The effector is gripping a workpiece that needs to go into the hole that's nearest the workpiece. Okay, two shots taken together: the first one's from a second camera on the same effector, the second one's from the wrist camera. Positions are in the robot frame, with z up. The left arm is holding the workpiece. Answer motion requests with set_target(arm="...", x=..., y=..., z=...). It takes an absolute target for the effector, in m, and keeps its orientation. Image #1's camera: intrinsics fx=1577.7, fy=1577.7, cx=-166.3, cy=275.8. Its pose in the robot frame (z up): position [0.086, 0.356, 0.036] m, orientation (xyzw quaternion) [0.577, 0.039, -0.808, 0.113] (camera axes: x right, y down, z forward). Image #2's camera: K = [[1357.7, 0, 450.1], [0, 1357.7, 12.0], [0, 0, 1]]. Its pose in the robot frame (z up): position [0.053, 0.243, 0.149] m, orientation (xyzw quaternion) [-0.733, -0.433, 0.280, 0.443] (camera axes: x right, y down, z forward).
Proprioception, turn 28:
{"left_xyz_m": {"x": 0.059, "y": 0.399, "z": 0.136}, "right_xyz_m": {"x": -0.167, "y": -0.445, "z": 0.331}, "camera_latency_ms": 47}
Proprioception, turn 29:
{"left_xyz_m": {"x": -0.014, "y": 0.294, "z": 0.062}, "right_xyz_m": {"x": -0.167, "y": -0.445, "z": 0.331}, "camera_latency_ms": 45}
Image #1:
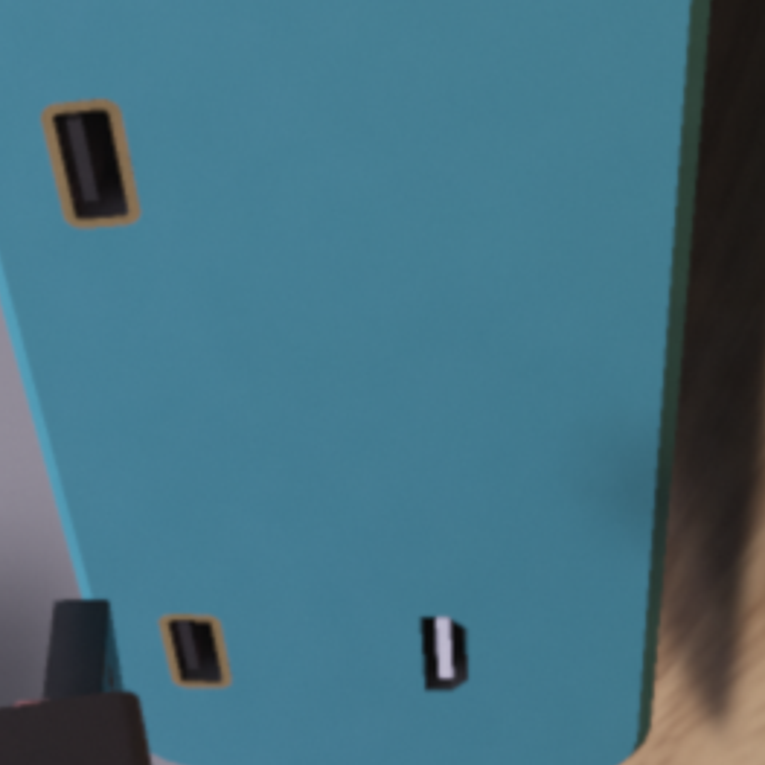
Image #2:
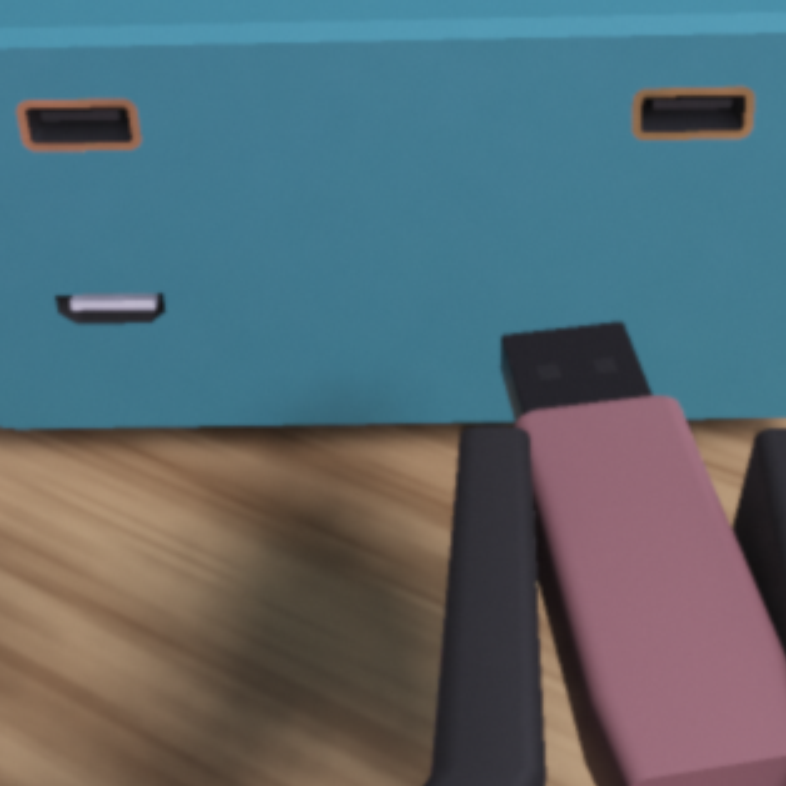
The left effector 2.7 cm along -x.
set_target(arm="left", x=-0.041, y=0.294, z=0.062)
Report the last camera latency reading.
45 ms
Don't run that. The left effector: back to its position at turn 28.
set_target(arm="left", x=0.059, y=0.399, z=0.136)
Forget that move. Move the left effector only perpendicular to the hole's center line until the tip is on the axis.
set_target(arm="left", x=-0.005, y=0.311, z=0.062)
